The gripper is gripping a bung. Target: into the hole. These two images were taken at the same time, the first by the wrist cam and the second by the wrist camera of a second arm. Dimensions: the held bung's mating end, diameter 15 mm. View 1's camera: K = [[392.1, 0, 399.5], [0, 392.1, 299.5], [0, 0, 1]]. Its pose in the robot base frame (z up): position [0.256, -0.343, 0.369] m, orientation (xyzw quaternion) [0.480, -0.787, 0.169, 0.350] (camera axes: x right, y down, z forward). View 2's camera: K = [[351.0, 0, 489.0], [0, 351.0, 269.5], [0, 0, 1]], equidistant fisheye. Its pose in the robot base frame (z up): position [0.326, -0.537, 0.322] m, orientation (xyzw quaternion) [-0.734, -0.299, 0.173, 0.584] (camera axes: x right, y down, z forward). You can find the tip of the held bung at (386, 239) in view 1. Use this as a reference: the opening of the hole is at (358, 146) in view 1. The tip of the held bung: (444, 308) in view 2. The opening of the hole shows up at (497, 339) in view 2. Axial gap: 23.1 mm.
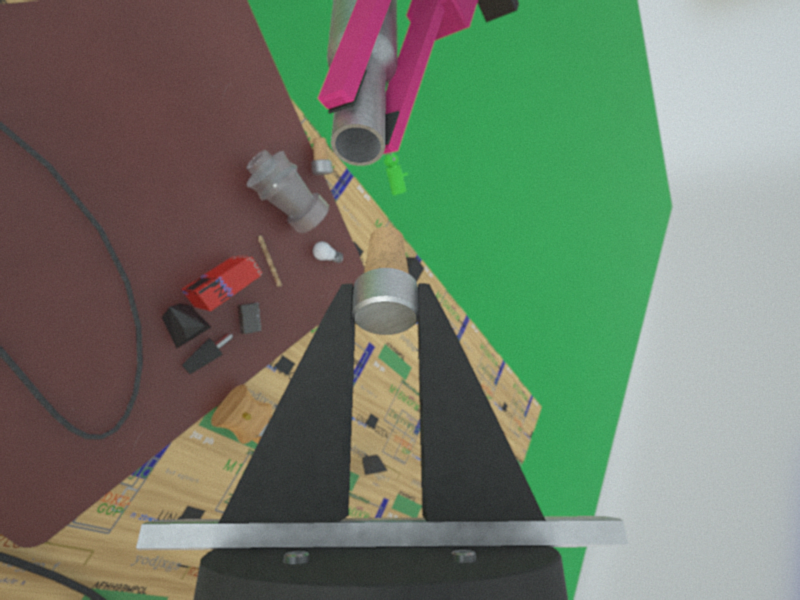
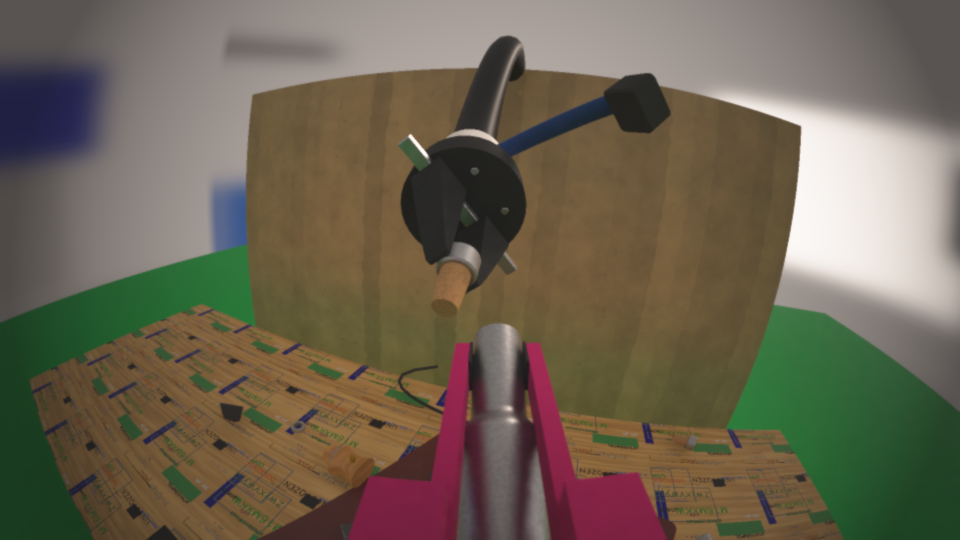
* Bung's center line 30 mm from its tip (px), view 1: (385, 306)
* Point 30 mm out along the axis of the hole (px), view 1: (354, 218)
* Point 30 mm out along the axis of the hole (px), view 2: (496, 290)
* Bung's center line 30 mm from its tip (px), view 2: (459, 263)
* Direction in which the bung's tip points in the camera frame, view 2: [-0.16, 0.68, -0.72]
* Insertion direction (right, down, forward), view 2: [0.00, 0.59, -0.80]
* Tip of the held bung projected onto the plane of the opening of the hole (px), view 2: (438, 347)
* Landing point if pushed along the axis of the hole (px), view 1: (387, 189)
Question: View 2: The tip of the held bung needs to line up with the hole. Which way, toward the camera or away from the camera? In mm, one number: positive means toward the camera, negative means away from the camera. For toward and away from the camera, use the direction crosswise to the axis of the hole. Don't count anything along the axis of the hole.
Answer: 6.6
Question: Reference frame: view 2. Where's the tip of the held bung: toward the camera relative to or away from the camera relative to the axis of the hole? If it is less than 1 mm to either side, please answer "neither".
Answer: Away
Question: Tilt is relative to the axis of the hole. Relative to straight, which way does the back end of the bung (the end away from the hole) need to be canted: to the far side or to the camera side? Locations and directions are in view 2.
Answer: Far side
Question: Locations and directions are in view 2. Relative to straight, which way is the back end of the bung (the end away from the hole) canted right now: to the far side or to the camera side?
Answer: Camera side
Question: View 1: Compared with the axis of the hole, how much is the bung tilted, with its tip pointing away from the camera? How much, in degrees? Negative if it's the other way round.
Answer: 11
